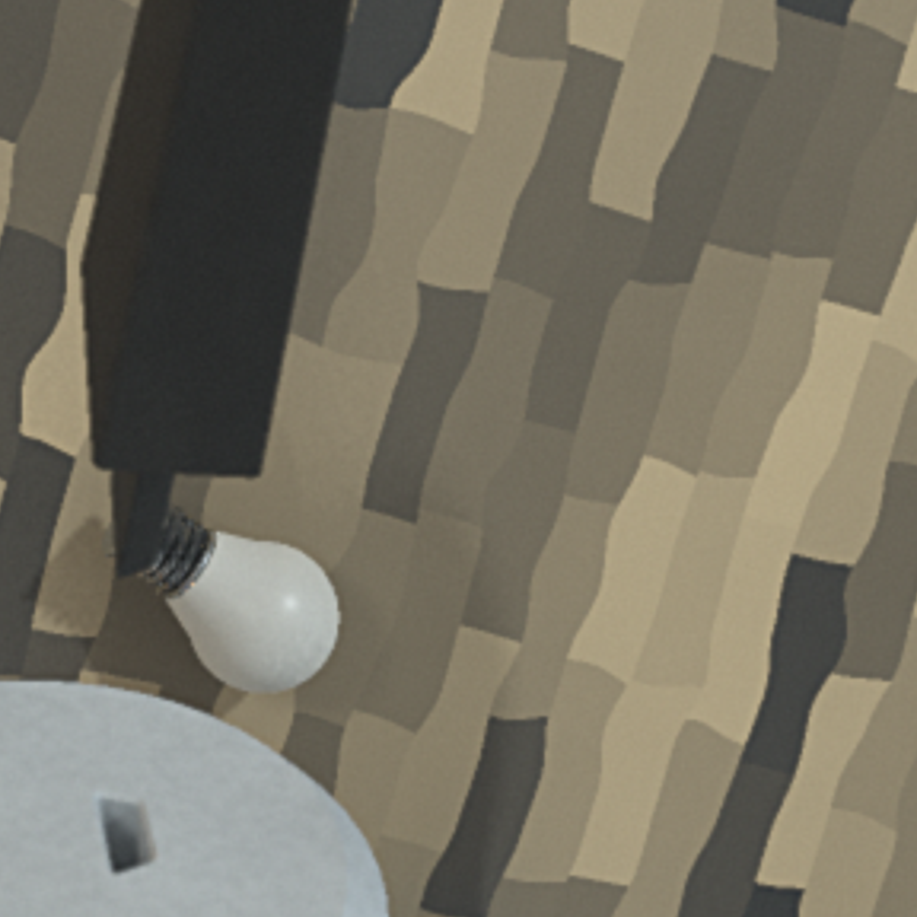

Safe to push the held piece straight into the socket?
Not yet. Swing the held piece's rear end 7° left and 20° away from the camera, pivoting on its tip. Twist it 3° counterclockwise, as seen from its rear end. Then push it straight in.
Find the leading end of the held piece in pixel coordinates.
[131, 530]
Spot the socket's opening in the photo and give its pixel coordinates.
[125, 830]
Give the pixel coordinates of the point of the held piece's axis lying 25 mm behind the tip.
[219, 119]
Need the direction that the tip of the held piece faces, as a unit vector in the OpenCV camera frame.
[-0.13, 0.71, 0.70]
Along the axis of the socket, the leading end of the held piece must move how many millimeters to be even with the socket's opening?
17.3 mm
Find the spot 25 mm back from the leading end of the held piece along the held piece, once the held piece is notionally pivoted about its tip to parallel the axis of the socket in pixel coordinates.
[141, 17]
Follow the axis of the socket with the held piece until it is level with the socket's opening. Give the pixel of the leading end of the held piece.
[125, 830]
